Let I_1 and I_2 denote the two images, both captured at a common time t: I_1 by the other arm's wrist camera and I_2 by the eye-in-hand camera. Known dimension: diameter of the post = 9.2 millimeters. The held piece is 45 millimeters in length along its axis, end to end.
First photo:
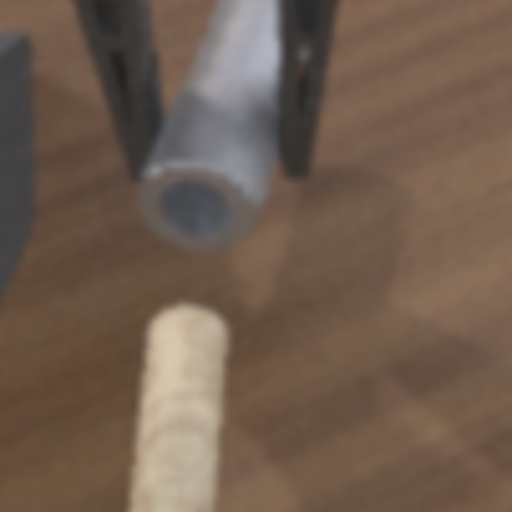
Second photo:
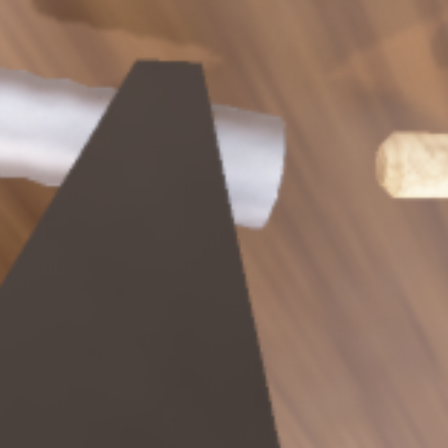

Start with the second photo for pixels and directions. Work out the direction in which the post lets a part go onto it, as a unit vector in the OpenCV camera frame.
[1.00, 0.02, 0.04]
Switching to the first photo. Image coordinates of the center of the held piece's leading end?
(196, 209)
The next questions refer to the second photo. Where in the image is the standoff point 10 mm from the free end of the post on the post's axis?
(311, 163)
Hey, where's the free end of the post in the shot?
(381, 164)
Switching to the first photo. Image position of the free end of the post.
(189, 321)
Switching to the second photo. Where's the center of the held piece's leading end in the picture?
(269, 173)
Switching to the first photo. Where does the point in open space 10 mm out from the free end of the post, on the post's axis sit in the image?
(194, 261)
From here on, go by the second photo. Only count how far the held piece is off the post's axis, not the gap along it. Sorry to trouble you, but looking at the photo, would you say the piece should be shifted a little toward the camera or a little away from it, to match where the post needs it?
away
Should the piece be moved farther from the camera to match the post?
Yes
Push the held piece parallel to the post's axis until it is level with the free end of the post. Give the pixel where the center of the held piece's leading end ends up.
(386, 175)
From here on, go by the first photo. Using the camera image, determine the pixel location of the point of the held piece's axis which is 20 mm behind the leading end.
(232, 107)
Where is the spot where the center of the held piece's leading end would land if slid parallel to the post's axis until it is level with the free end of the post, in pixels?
(187, 304)
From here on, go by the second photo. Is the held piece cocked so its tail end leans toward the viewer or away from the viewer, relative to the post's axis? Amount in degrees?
Toward, 5°
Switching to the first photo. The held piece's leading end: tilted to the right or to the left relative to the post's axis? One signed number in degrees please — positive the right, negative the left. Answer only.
-11
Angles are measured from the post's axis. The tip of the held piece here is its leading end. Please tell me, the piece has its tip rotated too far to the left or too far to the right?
Too far to the left.
